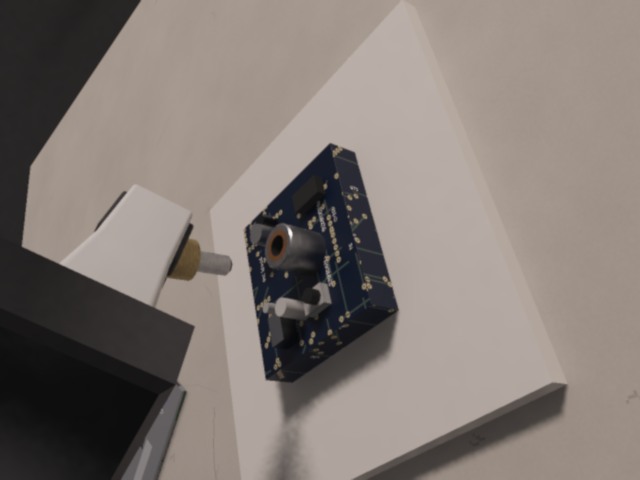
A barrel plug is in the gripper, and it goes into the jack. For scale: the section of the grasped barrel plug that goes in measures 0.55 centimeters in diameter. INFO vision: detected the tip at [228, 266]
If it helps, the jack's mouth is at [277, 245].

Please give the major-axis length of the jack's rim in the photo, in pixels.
22
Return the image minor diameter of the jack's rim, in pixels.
12
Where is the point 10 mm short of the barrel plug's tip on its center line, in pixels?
[194, 260]
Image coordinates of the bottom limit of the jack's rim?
[274, 256]
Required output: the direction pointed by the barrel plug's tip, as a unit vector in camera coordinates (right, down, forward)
[0.80, 0.17, 0.58]
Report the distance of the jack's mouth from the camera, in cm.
18.1 cm
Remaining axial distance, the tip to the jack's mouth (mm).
11.0 mm
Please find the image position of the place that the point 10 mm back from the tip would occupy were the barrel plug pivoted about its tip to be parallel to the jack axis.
[195, 259]
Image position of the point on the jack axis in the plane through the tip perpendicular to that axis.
[243, 237]
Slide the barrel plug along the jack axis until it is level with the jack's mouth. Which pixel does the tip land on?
[263, 273]
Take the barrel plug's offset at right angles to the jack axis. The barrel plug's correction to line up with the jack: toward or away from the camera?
Toward
